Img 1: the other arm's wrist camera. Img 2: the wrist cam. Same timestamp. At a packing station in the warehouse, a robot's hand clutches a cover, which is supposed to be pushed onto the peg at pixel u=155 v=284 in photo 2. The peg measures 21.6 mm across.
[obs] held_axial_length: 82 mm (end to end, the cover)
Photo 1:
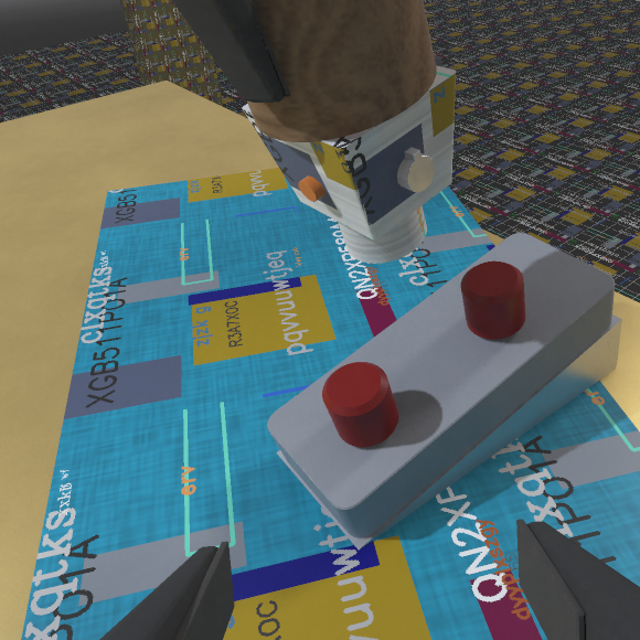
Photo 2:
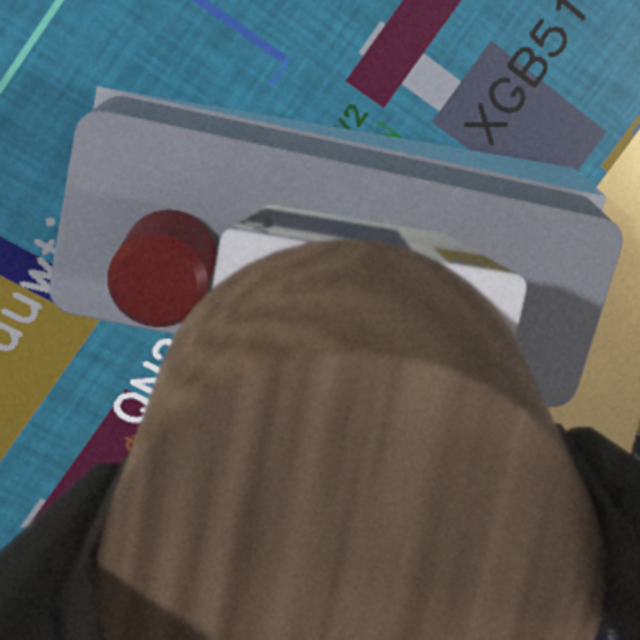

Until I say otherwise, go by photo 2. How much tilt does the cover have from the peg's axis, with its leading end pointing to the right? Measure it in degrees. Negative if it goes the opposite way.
+1
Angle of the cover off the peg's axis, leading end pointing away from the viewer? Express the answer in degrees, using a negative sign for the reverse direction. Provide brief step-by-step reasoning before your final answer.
If it were straight, the cover would be seen about 22° from end-on
It's seen about 20° from end-on
Its tail end leans 22 - 20 = 2° toward the viewer, so its leading end points away from the viewer
So: +2
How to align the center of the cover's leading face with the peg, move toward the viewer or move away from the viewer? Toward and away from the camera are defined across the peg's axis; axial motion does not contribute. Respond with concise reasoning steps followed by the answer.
Photo 2: leading end at (337, 290), peg at (155, 284)
Photo 1: leading end at (386, 236), peg at (353, 384)
Let g be the gap along the axis, d the offset away from photo 2's camera, and s the offset to the right in photo 2
s ≈ 35.2 mm
In photo 2 it looks -11.8 mm out along the axis: 0.4 g + 0.89 d - 0.2 s = -11.8
In photo 1 it looks 39.8 mm out along the axis: 0.65 g - 0.71 d + 0.27 s = 39.8
Solving: g = 27.3 mm, d = -17.6 mm
So: Away
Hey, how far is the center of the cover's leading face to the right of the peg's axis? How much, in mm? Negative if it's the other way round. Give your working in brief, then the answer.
Leading end at (337, 290), peg at (155, 284)
Gap along the axis ≈ 27.5 mm
Pushed straight on, it lands at (334, 241)
Its miss has a component of 165.3 px to the right
Scale that way ≈ 4.69 px/mm
Offset = 165.3 / 4.69 = 35.2 mm
So: +35.2
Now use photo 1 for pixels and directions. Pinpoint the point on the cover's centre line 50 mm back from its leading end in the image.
(342, 87)
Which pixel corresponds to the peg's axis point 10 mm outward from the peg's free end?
(345, 364)
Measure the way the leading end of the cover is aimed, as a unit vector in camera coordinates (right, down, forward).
[0.24, 0.67, 0.70]
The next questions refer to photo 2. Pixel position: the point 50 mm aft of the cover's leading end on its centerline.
(344, 424)
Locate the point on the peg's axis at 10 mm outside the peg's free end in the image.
(147, 302)
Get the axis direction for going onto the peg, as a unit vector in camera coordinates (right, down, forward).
[-0.03, -0.23, 0.97]
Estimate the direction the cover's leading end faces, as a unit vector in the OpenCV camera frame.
[-0.03, -0.19, 0.98]
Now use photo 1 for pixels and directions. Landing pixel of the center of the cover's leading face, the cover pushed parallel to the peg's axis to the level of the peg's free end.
(402, 297)
